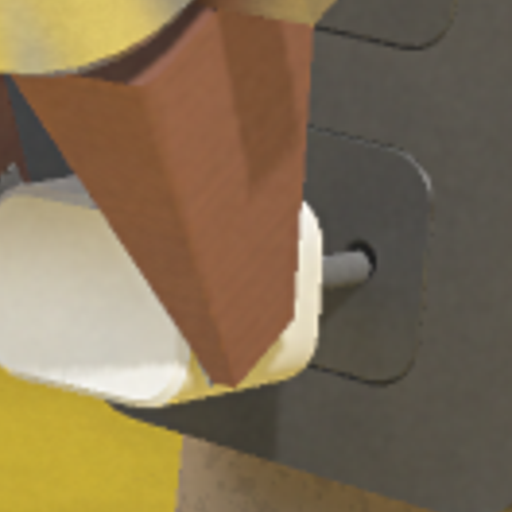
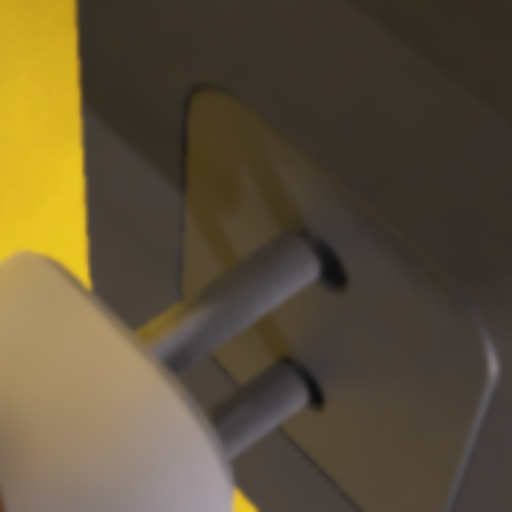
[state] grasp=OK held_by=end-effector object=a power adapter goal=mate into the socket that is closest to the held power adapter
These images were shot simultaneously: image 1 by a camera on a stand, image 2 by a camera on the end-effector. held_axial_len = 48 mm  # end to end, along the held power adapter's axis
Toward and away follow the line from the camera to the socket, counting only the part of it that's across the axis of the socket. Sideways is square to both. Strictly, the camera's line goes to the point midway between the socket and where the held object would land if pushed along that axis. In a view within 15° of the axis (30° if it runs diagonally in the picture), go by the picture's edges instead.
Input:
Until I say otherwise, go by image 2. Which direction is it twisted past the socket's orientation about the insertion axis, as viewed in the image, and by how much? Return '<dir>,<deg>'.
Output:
counterclockwise,3

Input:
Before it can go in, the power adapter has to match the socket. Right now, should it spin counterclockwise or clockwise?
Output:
clockwise

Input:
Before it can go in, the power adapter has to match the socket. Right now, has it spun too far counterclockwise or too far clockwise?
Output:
counterclockwise

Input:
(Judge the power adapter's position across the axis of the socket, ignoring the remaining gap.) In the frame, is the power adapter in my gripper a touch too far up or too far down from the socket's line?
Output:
up

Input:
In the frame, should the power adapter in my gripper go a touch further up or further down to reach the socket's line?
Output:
down

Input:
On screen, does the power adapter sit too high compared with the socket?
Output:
Yes
